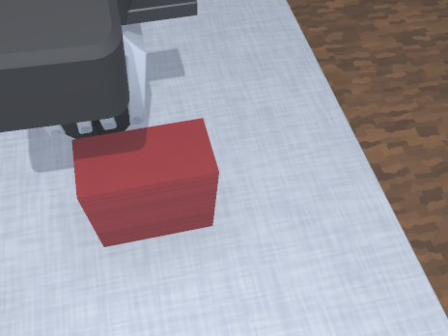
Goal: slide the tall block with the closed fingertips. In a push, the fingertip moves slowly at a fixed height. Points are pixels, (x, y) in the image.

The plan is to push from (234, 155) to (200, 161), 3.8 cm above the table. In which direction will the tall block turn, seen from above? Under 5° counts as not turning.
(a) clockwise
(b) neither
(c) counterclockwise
b
